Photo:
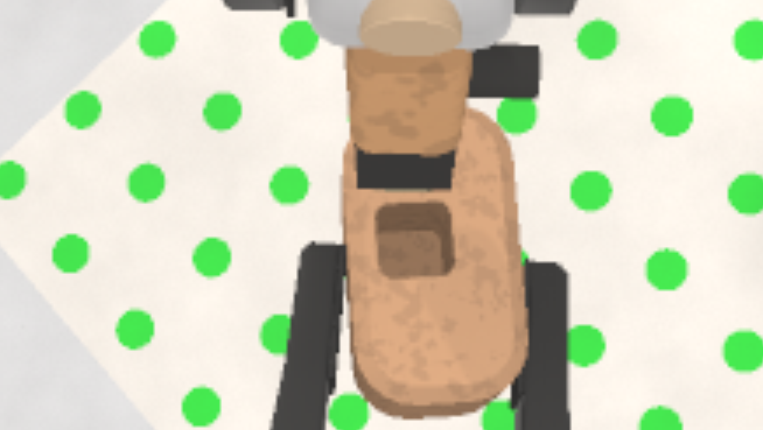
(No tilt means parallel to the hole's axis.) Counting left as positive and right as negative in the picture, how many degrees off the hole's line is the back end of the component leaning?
2°

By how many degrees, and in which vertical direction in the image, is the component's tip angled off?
2° down

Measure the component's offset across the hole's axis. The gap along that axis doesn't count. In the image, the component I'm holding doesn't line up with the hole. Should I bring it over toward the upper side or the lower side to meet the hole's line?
lower

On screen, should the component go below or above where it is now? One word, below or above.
below

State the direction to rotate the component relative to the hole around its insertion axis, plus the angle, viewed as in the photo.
counterclockwise, 5°

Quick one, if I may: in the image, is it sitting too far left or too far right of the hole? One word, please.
left
